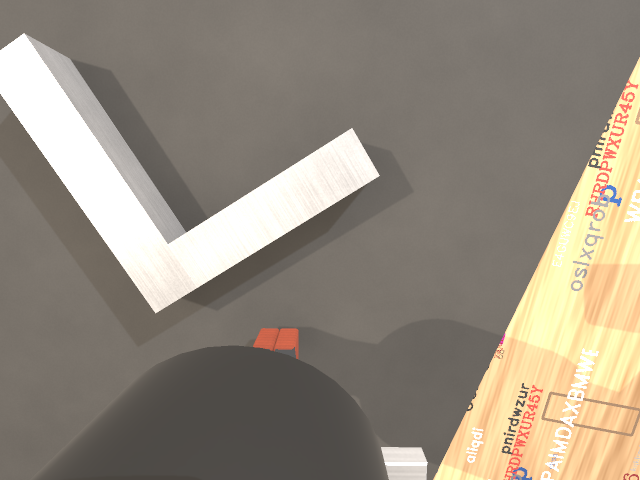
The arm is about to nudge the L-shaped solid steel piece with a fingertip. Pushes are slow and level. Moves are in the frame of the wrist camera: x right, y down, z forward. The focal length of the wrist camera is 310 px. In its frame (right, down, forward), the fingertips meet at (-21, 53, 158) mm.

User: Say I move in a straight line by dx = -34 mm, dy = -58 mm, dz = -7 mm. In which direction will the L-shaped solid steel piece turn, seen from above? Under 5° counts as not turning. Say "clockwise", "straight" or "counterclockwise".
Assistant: straight

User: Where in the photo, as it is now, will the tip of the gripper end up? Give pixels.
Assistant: (208, 230)

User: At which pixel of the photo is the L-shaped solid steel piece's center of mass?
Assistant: (182, 194)

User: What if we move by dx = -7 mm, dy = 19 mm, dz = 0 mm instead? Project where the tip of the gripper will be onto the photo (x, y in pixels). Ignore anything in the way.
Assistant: (266, 382)
